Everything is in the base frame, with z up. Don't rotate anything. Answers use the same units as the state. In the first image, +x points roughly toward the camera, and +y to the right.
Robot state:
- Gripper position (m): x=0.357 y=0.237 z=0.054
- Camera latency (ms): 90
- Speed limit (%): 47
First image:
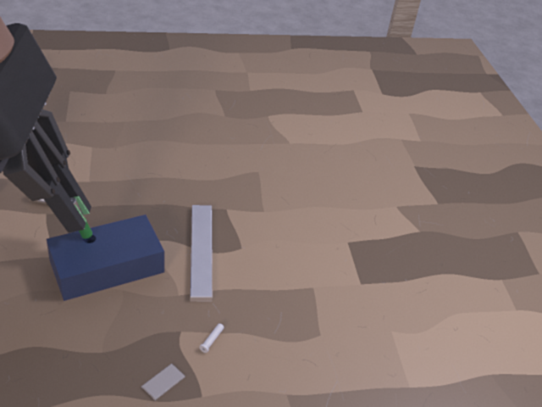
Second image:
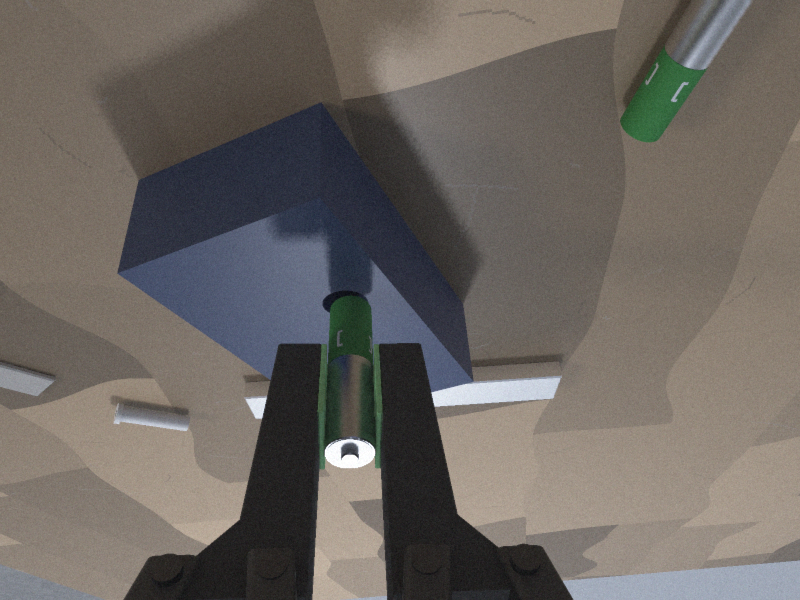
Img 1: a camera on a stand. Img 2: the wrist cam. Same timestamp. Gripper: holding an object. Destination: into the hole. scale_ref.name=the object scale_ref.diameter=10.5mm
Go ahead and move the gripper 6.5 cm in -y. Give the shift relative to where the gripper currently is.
x=0.000 y=-0.065 z=0.000
